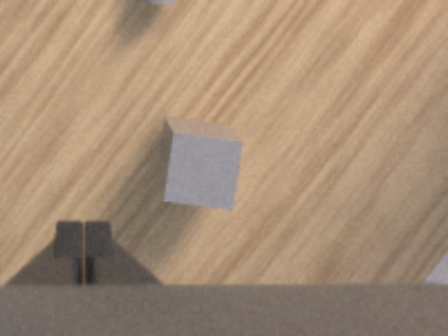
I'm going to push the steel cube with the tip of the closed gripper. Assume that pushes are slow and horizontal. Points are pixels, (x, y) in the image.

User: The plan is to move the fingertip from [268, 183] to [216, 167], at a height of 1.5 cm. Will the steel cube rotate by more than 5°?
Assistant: No
